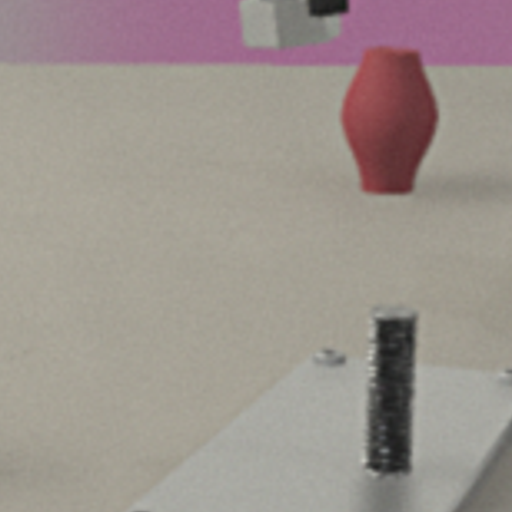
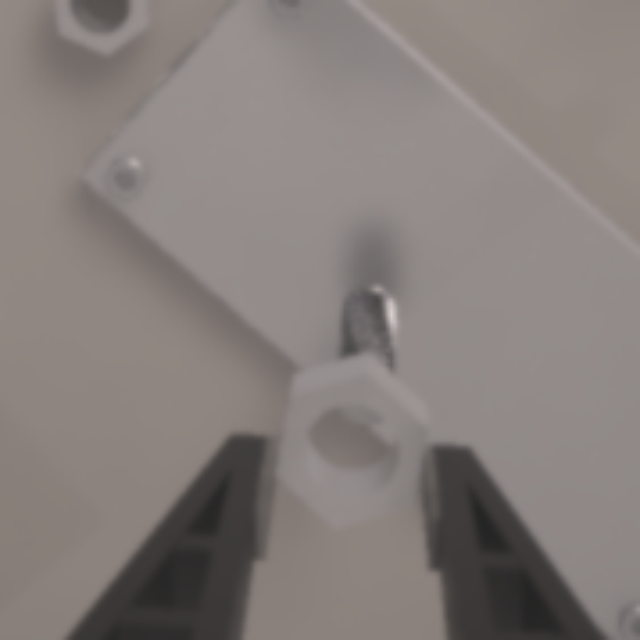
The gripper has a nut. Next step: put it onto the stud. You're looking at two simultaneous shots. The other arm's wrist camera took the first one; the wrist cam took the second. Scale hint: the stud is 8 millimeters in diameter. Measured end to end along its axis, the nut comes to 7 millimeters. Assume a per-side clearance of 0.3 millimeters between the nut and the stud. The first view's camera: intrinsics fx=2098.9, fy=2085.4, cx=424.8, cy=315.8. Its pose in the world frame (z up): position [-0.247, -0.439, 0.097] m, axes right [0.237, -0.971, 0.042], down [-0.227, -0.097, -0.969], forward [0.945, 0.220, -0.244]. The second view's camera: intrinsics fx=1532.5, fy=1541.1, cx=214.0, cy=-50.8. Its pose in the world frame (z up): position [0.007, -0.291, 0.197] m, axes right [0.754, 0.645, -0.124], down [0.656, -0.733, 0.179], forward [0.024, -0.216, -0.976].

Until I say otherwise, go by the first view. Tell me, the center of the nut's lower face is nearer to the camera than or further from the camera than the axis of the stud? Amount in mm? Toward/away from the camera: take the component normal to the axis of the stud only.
nearer, 8.1 mm
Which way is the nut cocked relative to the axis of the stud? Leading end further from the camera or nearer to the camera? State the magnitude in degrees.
further, 2 degrees
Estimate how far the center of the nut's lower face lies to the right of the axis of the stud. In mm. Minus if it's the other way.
-16.6
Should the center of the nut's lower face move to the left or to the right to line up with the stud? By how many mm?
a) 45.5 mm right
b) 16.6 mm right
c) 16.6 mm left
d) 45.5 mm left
b
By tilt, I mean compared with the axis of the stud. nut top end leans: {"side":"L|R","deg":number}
{"side":"L","deg":8}
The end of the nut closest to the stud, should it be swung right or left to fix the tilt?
It should be swung left.
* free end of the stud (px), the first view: (393, 310)
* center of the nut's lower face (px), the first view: (293, 40)
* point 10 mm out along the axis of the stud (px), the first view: (396, 248)
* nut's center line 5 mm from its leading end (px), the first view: (289, 7)
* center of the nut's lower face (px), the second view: (351, 425)
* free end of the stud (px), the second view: (364, 398)
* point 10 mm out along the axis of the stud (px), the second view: (361, 437)
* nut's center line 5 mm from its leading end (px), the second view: (351, 444)
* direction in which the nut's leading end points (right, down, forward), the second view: [0.10, -0.05, 0.99]
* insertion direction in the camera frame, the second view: [0.12, -0.18, 0.98]
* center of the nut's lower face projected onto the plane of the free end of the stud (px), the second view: (364, 257)
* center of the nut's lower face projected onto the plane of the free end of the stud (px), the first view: (286, 319)
